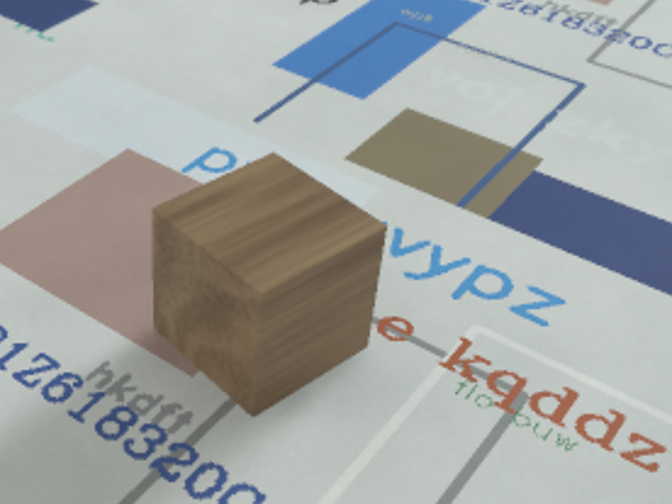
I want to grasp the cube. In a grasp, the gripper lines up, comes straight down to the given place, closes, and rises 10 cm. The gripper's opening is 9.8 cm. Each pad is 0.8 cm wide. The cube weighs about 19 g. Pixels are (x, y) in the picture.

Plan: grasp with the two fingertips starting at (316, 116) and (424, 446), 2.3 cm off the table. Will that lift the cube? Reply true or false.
false
